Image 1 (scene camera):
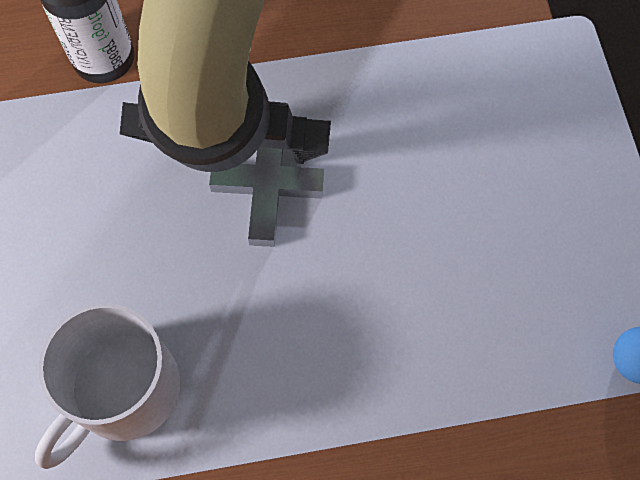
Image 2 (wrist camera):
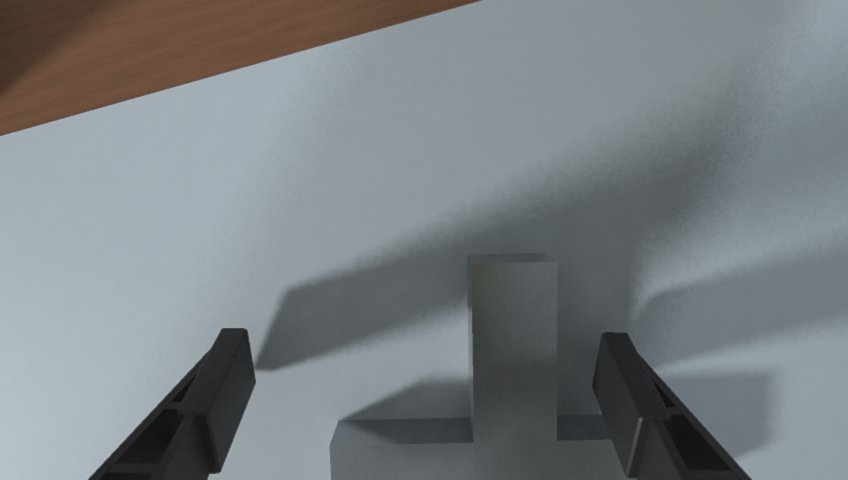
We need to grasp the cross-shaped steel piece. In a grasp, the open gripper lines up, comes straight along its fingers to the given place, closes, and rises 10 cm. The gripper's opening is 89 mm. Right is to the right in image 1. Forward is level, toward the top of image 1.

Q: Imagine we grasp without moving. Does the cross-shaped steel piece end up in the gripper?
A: Yes
